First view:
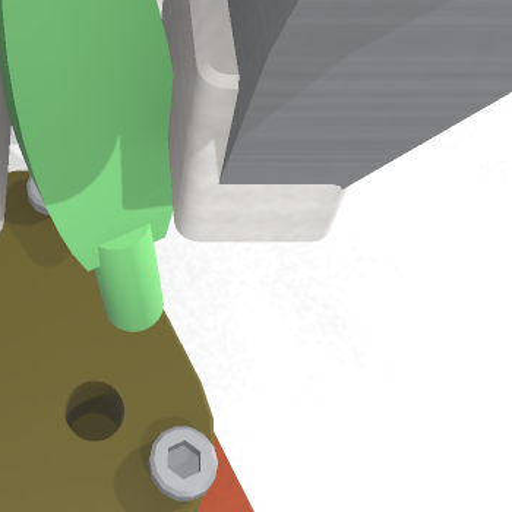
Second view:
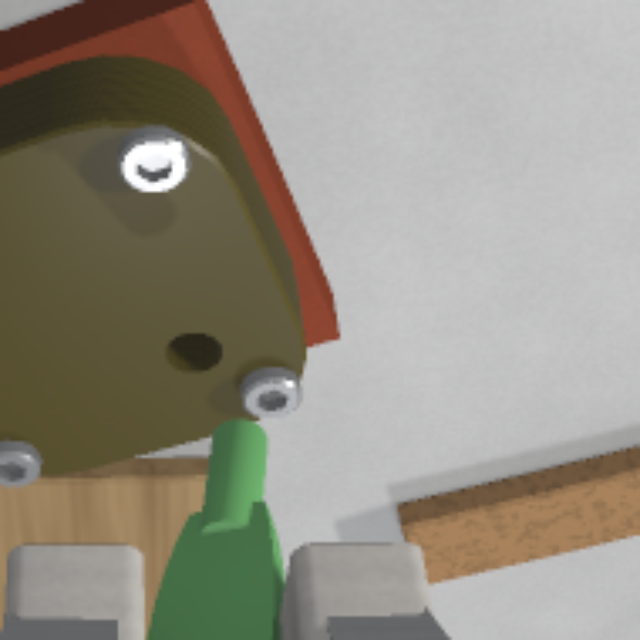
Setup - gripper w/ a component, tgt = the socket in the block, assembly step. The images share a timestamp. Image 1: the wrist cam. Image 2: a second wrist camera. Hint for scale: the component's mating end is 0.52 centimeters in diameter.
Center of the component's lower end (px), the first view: (134, 306)
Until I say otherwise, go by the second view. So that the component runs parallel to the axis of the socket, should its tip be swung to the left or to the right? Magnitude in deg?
Left, 7.8 deg
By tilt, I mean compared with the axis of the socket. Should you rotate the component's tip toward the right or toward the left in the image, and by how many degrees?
Toward the left, 7.8°
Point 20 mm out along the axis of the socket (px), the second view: (202, 510)
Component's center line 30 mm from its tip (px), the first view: (82, 60)
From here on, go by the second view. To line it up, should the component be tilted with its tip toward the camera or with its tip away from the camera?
Tilt it 6.6° with its tip toward the camera.
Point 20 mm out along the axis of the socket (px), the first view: (95, 326)
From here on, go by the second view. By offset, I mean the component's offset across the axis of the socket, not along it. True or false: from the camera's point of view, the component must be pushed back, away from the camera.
True
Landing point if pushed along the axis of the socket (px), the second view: (230, 324)
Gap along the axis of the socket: 14.8 mm
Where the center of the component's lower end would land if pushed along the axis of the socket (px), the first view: (128, 369)
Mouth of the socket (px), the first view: (94, 410)
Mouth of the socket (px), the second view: (193, 353)
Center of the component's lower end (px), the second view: (240, 438)
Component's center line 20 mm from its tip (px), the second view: (220, 607)
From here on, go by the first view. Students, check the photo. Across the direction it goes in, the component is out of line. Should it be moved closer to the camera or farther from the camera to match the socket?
Closer
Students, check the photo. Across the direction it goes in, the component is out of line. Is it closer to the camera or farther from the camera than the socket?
Farther
